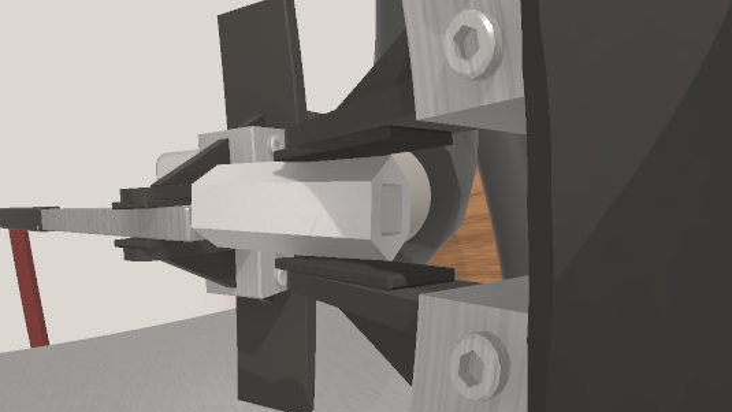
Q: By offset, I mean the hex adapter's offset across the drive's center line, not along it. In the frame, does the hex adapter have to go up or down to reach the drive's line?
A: It has to go down in the frame.
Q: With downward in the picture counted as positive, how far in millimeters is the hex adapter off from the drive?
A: -3 mm
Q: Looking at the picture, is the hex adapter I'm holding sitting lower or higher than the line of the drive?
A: higher
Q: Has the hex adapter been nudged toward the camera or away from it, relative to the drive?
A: Toward it
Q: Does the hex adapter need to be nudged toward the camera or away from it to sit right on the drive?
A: Away from it
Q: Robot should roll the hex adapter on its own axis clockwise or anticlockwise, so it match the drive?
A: anticlockwise
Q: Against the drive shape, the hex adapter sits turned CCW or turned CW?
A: CW
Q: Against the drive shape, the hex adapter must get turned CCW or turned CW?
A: CCW
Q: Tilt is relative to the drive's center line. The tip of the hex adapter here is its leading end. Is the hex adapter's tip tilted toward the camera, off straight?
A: Yes.
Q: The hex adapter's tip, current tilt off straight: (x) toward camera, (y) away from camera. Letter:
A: x
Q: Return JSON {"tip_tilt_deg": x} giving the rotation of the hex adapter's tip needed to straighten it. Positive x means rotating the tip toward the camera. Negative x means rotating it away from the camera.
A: {"tip_tilt_deg": -4.9}
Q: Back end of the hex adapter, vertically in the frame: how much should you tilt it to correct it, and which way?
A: 1.6°, up
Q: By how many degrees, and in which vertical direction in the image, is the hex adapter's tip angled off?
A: 1.6° up
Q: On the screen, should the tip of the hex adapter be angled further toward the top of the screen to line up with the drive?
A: No
